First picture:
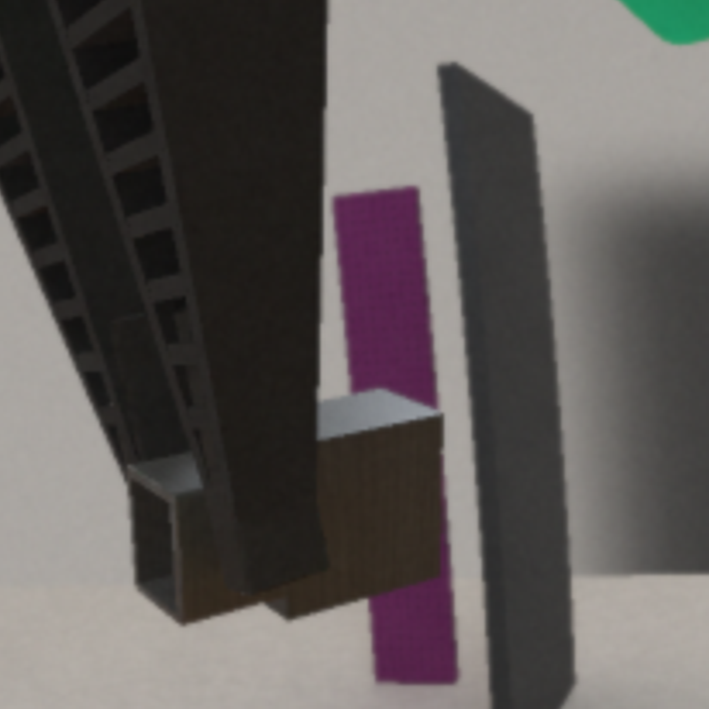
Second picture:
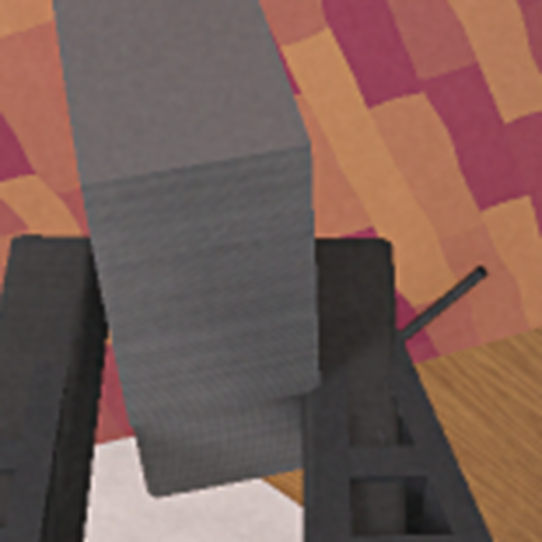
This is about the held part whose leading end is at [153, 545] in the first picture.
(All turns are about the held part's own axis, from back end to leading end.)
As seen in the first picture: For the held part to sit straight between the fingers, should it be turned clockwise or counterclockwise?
Counterclockwise
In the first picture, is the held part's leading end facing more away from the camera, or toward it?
Toward
